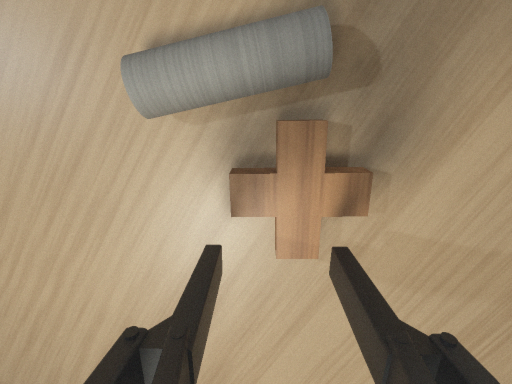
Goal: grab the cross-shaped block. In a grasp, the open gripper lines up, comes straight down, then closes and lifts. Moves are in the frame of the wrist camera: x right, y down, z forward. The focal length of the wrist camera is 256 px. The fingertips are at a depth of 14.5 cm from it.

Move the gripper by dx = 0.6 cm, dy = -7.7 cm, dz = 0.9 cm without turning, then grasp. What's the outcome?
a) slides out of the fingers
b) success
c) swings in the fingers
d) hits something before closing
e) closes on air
b

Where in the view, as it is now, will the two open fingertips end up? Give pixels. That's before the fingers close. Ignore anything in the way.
(234, 127) and (336, 128)
